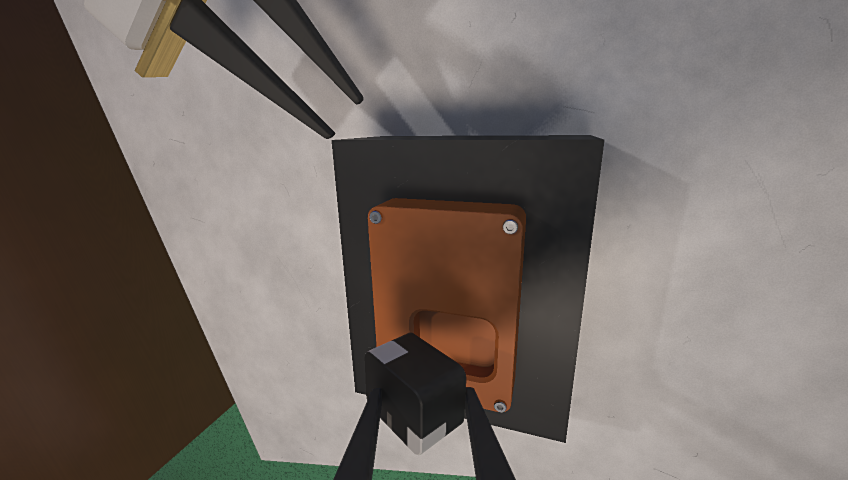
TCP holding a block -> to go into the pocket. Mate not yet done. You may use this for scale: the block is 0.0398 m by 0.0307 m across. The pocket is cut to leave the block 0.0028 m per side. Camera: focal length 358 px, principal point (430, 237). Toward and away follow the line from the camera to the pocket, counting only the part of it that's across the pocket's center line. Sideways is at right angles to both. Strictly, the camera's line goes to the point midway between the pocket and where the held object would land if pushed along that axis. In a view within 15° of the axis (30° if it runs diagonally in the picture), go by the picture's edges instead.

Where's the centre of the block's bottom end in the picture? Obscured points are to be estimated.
(434, 375)
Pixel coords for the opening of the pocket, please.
(452, 346)
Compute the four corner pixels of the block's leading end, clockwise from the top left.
(408, 329), (466, 369), (463, 426), (408, 380)
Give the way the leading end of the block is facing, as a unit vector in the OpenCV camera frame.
[0.75, -0.19, 0.64]
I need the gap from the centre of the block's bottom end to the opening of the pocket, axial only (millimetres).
30.2
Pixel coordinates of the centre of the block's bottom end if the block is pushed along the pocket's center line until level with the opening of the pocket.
(451, 339)
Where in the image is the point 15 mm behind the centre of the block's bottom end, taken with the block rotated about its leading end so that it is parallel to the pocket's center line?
(423, 398)
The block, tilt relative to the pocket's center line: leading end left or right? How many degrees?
28 degrees right
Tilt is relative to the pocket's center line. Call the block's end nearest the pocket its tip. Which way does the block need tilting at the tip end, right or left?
Left
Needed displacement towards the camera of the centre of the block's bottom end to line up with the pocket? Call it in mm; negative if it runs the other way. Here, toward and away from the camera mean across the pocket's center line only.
-3.7
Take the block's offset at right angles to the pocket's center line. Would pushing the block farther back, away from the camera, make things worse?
No
